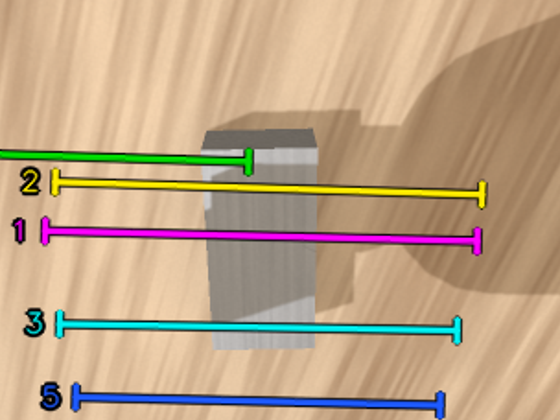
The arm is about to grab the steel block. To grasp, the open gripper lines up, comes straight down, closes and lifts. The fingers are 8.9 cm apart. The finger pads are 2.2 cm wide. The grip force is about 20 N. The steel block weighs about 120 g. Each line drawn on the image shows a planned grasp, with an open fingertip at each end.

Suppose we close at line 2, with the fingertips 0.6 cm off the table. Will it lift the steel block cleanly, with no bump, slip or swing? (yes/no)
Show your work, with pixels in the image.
Open fingertips: [55, 182] and [482, 194]
Way in: clear.
The fingers overlap it by 1.0 cm from their tips.
Width at the pads: 2.1 cm
Once gripped, the pads press on it head-on.
Weight: about 120 g
Center of mass: [261, 241], 1.3 cm horizontally from the middle of where it's gripped
The pads can hold that.
Answer: yes
